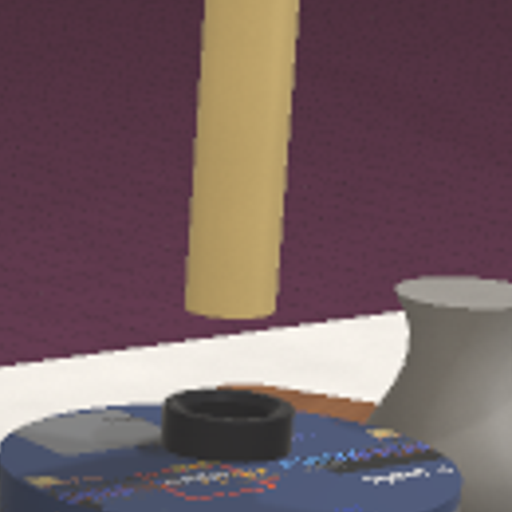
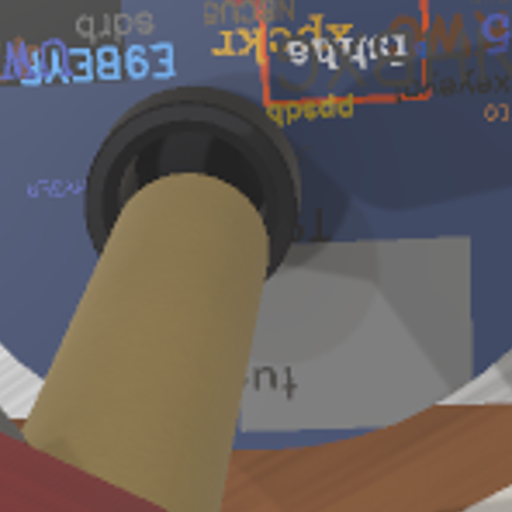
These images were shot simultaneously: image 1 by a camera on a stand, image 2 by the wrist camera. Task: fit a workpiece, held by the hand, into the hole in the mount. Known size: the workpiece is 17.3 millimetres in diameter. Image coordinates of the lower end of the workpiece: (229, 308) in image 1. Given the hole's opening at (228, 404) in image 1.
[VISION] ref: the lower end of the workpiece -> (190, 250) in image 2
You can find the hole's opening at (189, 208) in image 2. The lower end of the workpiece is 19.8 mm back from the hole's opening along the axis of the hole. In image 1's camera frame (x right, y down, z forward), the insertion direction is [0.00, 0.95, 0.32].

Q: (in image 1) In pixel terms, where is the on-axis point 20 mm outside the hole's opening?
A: (236, 305)

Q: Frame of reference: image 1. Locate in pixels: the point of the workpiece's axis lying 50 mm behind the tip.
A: (248, 51)

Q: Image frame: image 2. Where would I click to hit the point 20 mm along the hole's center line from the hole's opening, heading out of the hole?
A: (172, 257)

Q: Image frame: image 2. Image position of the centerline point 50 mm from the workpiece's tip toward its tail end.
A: (137, 417)

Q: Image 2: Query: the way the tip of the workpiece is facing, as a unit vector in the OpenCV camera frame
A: [0.09, -0.41, 0.91]

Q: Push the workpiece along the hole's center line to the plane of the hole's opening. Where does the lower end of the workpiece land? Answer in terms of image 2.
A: (206, 202)

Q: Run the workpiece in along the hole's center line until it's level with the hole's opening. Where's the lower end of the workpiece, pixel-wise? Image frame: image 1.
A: (222, 406)

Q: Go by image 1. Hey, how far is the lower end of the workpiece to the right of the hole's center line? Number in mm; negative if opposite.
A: -1.2

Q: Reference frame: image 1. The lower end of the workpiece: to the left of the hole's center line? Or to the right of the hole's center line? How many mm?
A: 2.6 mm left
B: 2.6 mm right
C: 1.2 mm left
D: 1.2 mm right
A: C

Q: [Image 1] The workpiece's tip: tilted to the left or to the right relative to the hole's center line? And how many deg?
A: 0°

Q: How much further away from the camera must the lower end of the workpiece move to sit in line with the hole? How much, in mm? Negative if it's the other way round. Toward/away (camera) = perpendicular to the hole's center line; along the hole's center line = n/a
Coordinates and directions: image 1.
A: 1.7
